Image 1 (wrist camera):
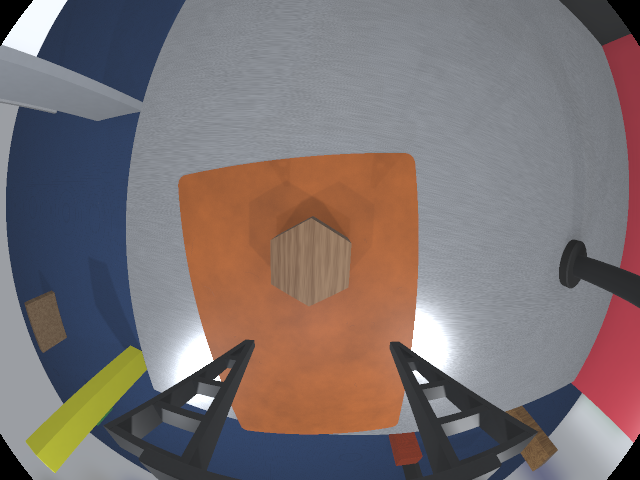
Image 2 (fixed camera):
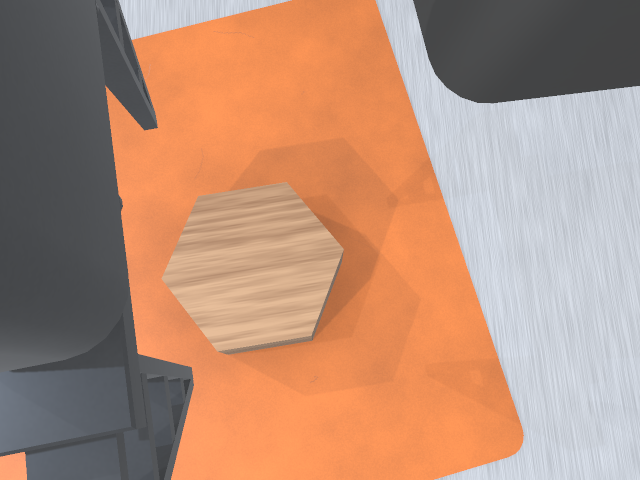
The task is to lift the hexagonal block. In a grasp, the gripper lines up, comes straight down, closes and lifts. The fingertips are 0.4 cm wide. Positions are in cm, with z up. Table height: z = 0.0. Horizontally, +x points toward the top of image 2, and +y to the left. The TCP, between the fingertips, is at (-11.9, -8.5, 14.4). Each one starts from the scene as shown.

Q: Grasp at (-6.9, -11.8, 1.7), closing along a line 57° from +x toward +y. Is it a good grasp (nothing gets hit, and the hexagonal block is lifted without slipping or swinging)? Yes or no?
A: No

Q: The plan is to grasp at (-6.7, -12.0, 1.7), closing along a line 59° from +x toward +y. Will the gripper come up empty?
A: Yes.

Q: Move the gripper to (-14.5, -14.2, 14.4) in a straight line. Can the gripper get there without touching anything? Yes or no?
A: Yes
